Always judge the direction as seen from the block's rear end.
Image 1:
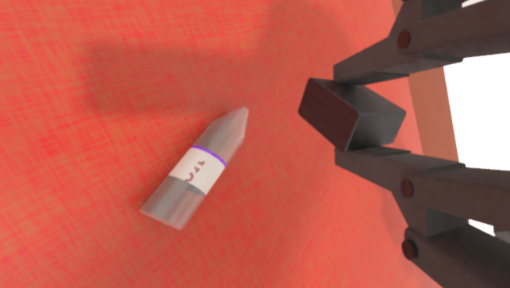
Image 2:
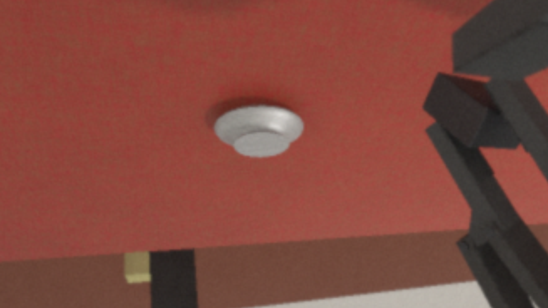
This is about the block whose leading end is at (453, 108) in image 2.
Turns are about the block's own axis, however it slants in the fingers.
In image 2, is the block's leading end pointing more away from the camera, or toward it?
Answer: toward

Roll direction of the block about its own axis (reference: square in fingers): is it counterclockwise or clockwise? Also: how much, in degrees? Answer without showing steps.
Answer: clockwise, 29°
